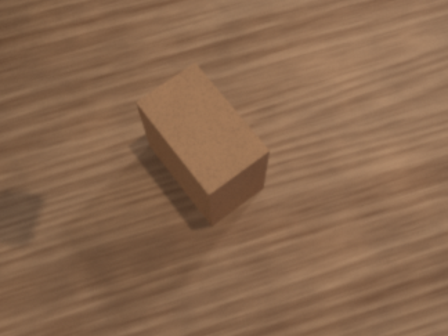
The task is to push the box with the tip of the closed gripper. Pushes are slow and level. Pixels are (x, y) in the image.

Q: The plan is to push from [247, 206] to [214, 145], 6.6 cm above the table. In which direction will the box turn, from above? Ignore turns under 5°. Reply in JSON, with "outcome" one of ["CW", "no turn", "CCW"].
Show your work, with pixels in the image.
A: In the image, it goes mostly up.
The center of mass is at [203, 148]. Projected to the push's height, it's at [202, 133].
The push's line passes through the center of mass.
Pushing up, through the center of mass, slides it with almost no turn.
Answer: {"outcome": "no turn"}
